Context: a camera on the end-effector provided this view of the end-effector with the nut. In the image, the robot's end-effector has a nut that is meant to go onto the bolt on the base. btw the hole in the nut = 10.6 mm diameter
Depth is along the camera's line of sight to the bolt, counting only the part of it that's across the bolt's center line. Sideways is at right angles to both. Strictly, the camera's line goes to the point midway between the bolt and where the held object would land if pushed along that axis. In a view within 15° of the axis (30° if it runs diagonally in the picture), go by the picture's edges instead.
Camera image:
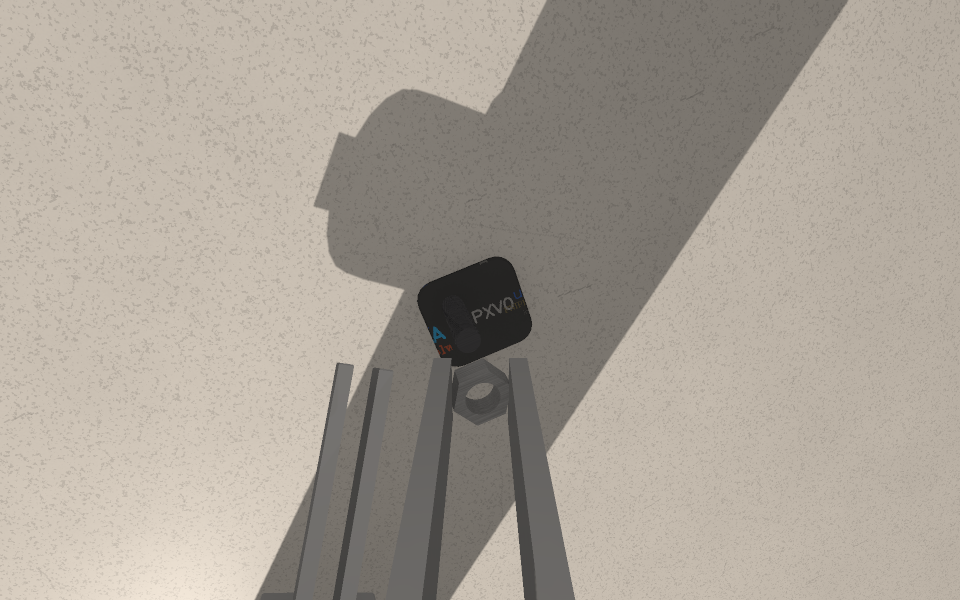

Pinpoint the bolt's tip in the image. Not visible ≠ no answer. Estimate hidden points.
(468, 341)
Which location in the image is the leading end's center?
(477, 384)
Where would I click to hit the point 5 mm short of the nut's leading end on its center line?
(480, 392)
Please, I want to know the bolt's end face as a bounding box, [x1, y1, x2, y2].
[455, 329, 481, 353]
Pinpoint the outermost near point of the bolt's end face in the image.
(464, 330)
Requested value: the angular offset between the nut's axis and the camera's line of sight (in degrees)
32°
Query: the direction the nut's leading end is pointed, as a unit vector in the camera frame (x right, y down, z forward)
[-0.20, -0.34, 0.92]
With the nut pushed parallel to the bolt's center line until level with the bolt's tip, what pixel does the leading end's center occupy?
(460, 342)
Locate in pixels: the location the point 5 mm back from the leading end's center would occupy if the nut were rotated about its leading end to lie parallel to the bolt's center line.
(480, 392)
